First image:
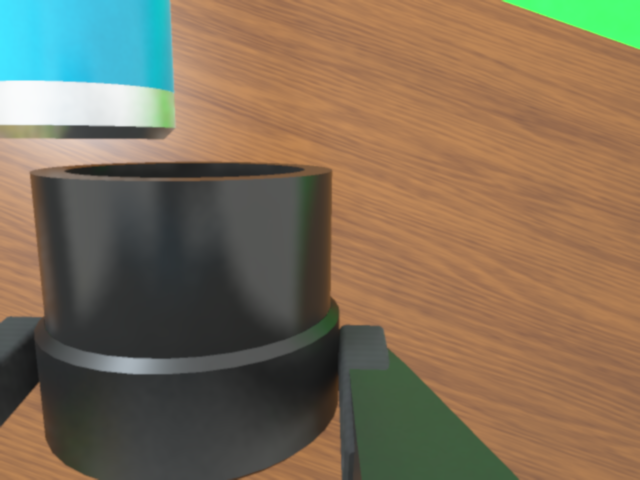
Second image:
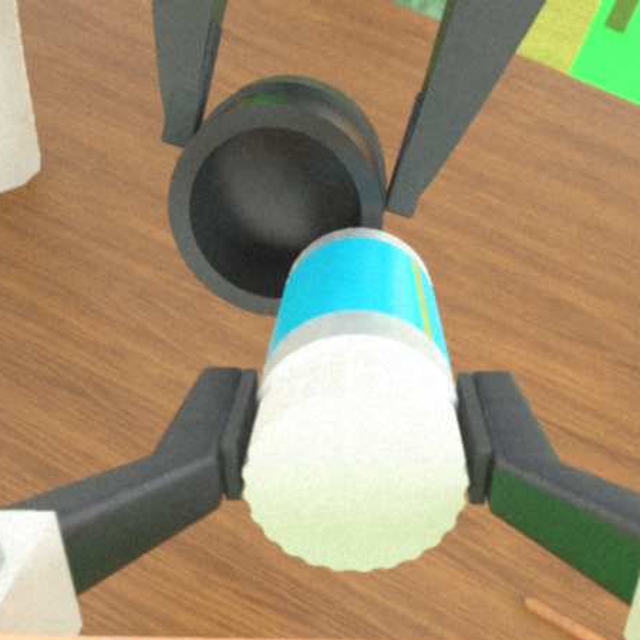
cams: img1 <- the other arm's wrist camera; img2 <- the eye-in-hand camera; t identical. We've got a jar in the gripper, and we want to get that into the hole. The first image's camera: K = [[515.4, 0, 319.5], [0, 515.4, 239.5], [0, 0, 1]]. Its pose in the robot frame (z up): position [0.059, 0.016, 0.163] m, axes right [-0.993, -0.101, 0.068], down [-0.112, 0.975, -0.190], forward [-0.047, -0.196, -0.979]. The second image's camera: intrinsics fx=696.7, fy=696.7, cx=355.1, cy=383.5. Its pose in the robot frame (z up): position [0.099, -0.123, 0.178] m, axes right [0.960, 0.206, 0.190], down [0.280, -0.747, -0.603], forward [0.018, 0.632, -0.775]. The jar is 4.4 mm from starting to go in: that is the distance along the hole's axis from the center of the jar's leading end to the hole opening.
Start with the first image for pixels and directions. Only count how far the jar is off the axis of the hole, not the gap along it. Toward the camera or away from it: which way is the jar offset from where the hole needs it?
Away
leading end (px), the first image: [84, 138]
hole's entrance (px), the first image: [190, 168]
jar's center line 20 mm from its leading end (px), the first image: [74, 16]
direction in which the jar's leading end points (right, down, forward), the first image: [-0.01, 0.98, 0.19]
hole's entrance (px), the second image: [275, 218]
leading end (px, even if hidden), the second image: [358, 296]
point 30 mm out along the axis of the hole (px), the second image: [256, 267]
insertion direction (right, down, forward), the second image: [0.01, -0.49, 0.87]
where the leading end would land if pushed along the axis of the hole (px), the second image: [358, 288]
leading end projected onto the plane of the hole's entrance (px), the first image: [86, 164]

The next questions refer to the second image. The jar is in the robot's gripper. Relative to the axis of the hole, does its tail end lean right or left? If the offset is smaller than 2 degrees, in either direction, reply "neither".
neither
